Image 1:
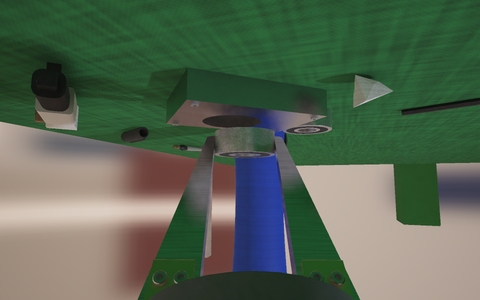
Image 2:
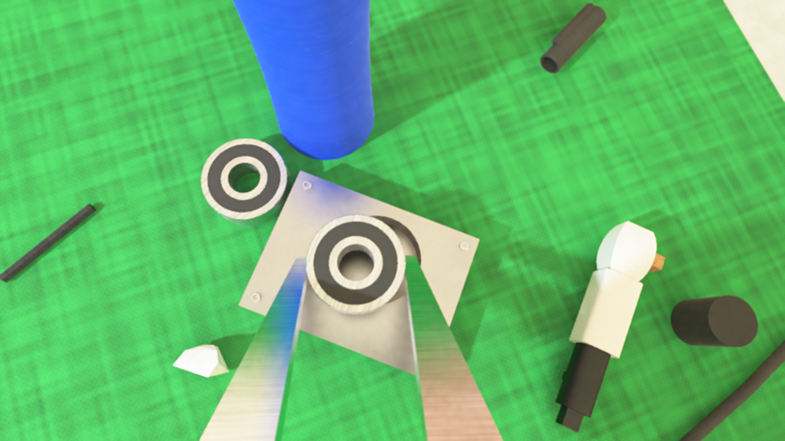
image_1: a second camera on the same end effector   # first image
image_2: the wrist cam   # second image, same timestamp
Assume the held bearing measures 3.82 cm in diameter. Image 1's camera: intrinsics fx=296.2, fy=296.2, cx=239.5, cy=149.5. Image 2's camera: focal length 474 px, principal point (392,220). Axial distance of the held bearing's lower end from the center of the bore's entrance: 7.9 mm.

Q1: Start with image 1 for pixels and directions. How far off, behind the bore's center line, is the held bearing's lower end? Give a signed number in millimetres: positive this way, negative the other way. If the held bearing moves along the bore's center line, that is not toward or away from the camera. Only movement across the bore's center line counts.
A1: -4.5
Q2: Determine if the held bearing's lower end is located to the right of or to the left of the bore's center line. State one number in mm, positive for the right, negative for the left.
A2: 8.4
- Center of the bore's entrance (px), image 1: (231,122)
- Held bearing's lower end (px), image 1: (244,132)
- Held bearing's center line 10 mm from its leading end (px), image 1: (244,148)
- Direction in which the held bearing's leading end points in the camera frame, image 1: [0.01, -0.99, 0.12]
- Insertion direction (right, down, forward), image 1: [0.01, -0.99, 0.12]
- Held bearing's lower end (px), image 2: (356,267)
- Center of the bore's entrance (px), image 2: (376,259)
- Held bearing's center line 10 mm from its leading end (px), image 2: (356,263)
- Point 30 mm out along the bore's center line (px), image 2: (377,246)
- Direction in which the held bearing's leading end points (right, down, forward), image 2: [-0.05, 0.23, 0.97]
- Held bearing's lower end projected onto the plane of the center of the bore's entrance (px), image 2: (357,269)
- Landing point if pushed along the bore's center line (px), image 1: (244,120)
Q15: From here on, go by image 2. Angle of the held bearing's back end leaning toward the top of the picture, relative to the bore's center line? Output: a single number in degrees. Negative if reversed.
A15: 0
